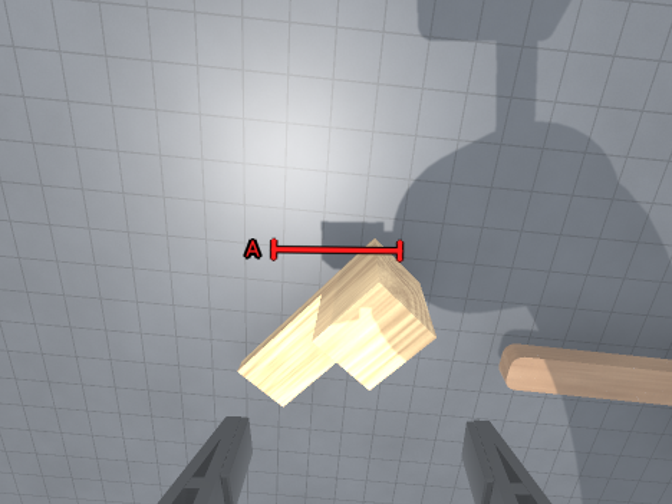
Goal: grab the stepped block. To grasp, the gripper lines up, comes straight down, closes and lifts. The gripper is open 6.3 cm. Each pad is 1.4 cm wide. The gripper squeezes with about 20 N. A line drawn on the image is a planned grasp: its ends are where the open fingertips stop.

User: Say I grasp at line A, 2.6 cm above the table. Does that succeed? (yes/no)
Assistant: no
